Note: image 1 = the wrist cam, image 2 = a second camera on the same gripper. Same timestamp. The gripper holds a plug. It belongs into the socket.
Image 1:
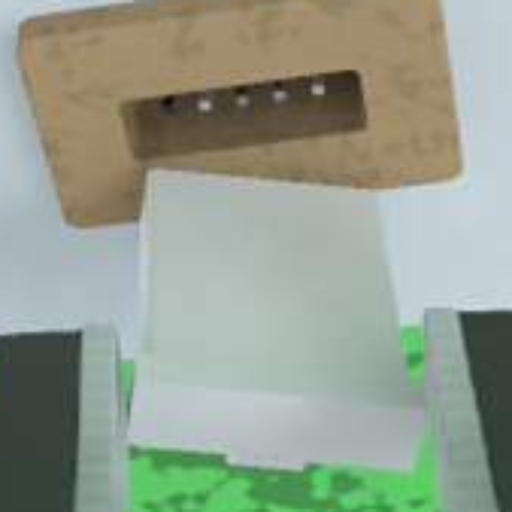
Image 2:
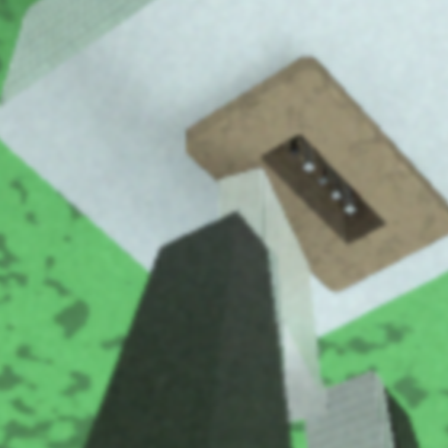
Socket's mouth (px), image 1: [243, 116]
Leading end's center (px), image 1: [258, 203]
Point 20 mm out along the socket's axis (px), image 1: [261, 367]
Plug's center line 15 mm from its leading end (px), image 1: [273, 389]
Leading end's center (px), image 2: [264, 224]
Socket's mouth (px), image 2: [324, 191]
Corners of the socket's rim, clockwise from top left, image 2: [258, 157], [299, 132], [387, 224], [346, 246]
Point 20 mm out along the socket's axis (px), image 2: [345, 349]
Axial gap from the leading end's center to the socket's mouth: 0.1 mm
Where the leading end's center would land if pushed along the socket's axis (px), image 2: [264, 222]
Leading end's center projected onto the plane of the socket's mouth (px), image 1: [258, 202]
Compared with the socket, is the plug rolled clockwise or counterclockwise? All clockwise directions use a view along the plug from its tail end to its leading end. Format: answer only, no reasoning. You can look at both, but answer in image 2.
Clockwise
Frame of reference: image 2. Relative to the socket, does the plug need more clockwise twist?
No.
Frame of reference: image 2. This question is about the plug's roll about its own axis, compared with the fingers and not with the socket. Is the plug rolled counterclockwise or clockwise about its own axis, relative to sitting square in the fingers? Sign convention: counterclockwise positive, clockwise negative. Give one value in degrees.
-12
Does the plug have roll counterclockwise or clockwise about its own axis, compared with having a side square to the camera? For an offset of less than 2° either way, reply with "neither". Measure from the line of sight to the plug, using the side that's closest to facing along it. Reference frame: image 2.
Counterclockwise
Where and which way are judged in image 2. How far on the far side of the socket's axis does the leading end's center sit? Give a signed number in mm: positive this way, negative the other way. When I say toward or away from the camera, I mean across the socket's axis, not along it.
3.9
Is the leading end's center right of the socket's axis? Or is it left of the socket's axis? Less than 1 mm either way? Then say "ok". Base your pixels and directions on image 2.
Left
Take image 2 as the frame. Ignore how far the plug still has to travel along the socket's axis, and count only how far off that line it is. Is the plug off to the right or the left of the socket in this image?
The left
